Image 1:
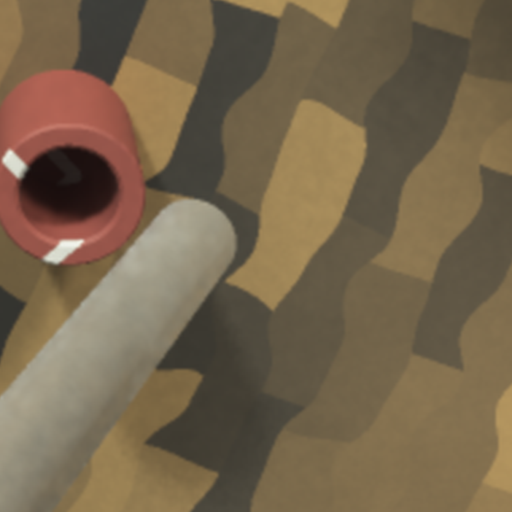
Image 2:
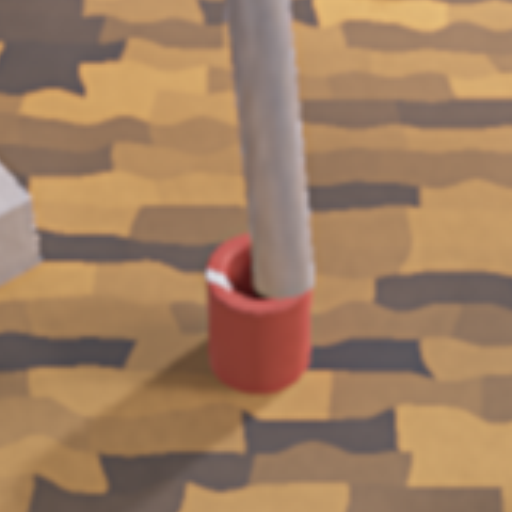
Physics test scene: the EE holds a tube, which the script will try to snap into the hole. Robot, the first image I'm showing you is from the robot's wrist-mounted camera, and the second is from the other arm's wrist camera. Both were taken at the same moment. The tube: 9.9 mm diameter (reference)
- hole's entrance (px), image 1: [69, 196]
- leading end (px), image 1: [194, 239]
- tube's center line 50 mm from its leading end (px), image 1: [63, 404]
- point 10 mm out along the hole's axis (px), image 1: [72, 224]
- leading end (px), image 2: [284, 282]
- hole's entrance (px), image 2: [259, 271]
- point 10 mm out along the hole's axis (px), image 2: [259, 234]
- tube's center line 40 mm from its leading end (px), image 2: [263, 63]
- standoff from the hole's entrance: 13 mm
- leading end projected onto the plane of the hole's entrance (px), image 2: [283, 331]
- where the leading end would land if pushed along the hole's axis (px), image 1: [184, 200]
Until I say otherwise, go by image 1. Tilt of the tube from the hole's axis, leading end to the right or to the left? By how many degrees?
right, 19°
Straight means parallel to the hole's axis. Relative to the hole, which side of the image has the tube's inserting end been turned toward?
Right
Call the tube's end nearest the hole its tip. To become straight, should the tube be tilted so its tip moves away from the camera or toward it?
It should be tilted so its tip moves toward the camera.
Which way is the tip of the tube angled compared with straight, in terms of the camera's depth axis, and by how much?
Away from the camera, 5°
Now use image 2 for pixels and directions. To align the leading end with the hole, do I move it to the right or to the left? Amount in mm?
left, 4 mm
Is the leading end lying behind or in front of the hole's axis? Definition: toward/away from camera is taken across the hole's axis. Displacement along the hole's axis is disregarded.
in front
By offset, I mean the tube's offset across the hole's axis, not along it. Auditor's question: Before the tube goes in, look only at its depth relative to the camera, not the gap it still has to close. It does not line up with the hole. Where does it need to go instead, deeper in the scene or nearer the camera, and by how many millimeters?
Deeper in the scene, 14 mm
